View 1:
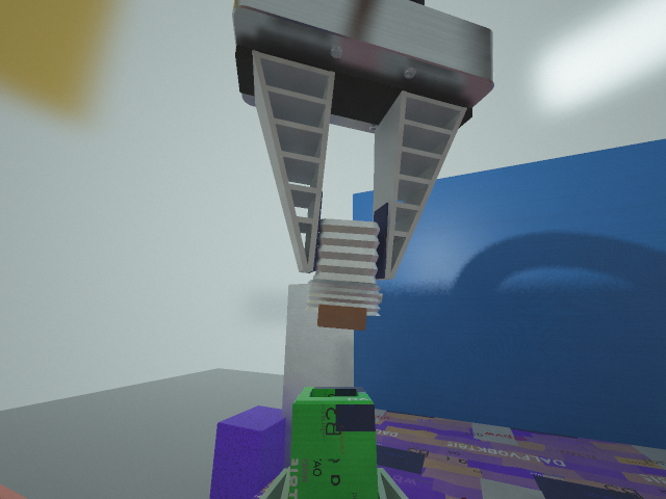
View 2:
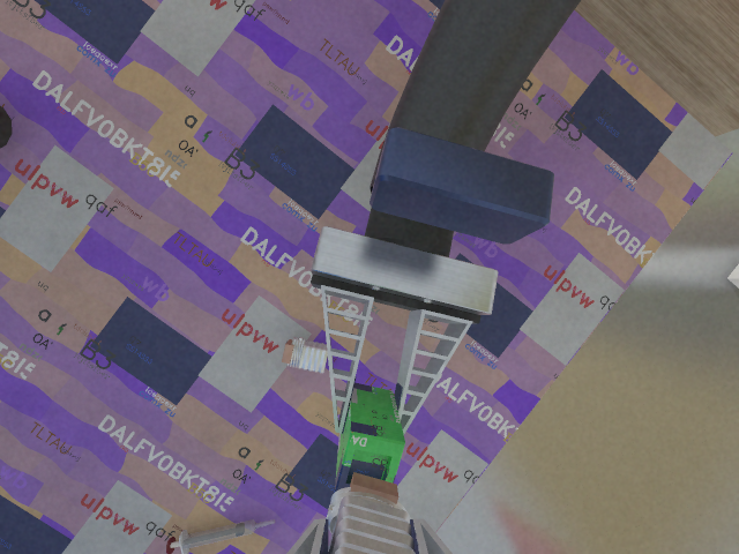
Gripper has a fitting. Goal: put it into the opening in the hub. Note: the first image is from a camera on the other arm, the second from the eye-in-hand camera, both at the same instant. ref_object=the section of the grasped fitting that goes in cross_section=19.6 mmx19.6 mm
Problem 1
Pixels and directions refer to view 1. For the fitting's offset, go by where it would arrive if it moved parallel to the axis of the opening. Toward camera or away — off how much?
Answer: 8 mm toward the camera.

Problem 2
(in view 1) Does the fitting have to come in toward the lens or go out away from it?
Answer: out

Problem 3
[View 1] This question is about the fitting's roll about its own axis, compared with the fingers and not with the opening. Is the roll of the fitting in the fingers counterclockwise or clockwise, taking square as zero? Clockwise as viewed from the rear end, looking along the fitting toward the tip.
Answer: clockwise

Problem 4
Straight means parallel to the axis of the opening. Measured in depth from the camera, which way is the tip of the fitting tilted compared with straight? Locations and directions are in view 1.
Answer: Away from the camera

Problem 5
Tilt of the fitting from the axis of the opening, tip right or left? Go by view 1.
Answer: left

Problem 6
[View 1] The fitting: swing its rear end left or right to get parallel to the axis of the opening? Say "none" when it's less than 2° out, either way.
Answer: left
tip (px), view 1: [341, 326]
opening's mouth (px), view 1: [334, 392]
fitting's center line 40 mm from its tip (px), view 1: [347, 237]
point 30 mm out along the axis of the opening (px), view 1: [333, 321]
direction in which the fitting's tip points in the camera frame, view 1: [-0.08, 0.98, -0.17]
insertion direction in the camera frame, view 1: [0.00, 0.95, -0.32]
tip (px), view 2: [369, 499]
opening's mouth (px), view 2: [368, 470]
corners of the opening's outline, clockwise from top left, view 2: [354, 449], [392, 456], [382, 490], [345, 483]
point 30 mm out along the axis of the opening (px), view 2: [371, 522]
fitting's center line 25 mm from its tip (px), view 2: [369, 547]
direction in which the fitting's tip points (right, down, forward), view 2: [0.00, 0.04, 1.00]
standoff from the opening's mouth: 27 mm
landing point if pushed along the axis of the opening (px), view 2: [366, 455]
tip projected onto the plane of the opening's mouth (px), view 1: [342, 395]
